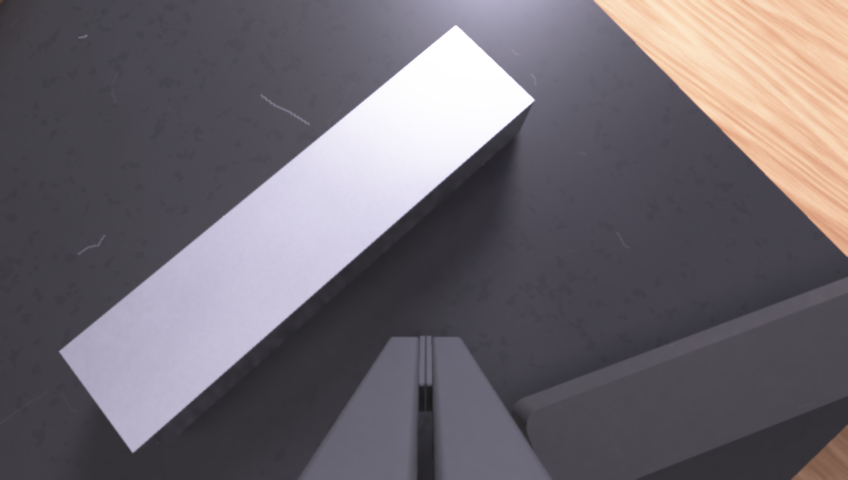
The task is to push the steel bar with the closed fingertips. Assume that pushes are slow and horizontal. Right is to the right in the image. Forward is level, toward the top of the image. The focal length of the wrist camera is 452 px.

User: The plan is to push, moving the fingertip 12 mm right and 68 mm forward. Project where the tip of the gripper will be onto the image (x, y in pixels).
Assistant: (467, 97)

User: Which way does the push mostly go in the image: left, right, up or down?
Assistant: up

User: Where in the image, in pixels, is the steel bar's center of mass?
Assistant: (319, 227)

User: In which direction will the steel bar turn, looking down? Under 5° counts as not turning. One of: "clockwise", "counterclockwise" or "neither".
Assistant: counterclockwise
